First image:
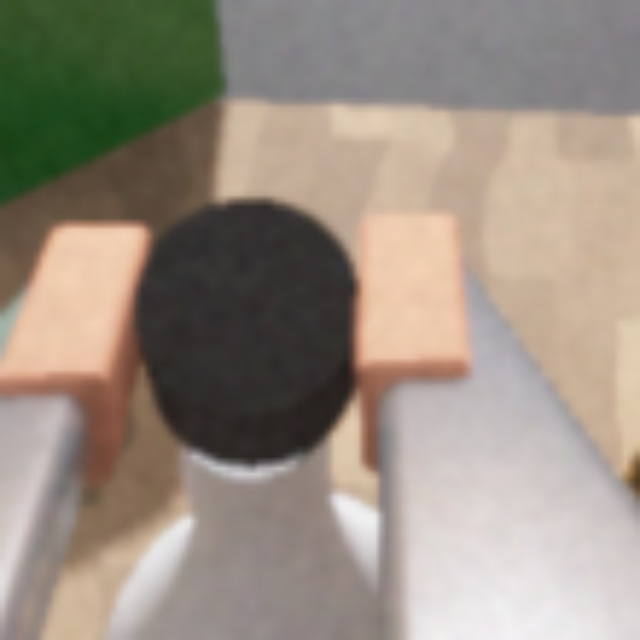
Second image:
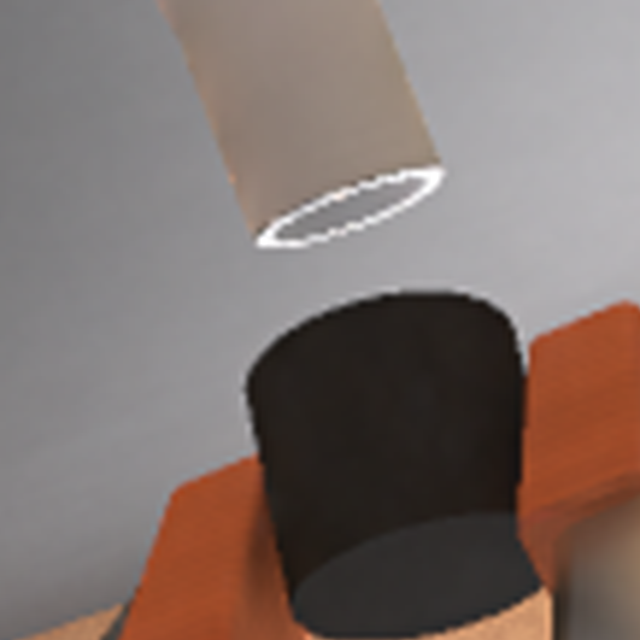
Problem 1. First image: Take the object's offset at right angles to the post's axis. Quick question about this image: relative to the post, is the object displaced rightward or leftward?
It's displaced rightward.
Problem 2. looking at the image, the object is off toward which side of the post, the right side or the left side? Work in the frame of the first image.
the right side
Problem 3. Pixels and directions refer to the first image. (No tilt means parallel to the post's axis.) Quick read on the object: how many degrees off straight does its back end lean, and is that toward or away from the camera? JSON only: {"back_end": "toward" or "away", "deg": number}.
{"back_end": "toward", "deg": 20}
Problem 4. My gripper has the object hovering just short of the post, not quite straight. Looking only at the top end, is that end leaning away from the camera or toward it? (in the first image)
Toward the camera.
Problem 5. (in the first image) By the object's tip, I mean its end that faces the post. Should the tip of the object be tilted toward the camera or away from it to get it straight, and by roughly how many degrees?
Toward the camera, 20°
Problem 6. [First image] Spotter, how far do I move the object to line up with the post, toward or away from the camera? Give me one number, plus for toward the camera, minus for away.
-2.8 mm
